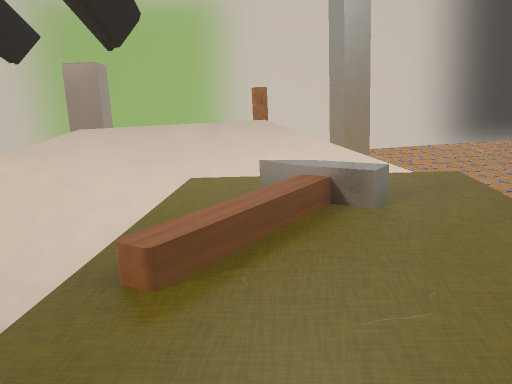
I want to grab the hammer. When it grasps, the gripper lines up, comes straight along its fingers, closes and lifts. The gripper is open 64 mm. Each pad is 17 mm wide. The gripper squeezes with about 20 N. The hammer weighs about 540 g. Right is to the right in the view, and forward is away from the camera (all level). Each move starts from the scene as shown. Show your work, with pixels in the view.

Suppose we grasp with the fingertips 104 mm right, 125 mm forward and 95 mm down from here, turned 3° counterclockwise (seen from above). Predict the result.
Open fingertips: [265, 190] and [344, 198]
Their height above the table: 11 mm
Way in: clear.
The fingers overlap it by 22 mm from their tips.
Width at the pads: 24 mm
Once gripped, the pads press on it head-on.
Weight: about 540 g
Center of mass: [321, 184]
The pads can hold that.
Answer: It's held firmly, and lifts cleanly.

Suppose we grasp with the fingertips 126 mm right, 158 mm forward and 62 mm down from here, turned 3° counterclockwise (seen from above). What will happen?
Open fingertips: [289, 140] and [366, 142]
Their height above the table: 44 mm
Way in: clear.
Between the pads: nothing. They close 15 mm short of it.
Answer: The fingers miss it, and close on air.

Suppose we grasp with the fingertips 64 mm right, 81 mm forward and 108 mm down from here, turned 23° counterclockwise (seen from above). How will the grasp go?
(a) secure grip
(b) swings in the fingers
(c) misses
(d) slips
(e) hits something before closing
Open fingertips: [198, 230] and [297, 233]
Their height above the table: -2 mm
Way in: a finger hits the table at [187, 234].
Answer: e

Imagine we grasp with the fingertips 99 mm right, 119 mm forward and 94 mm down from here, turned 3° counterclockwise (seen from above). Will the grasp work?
Open fingertips: [259, 190] and [340, 198]
Their height above the table: 12 mm
Way in: clear.
The fingers overlap it by 20 mm from their tips.
Width at the pads: 24 mm
Once gripped, the pads press on it head-on.
Weight: about 540 g
Center of mass: [321, 184]
The pads can hold that.
Answer: Yes.
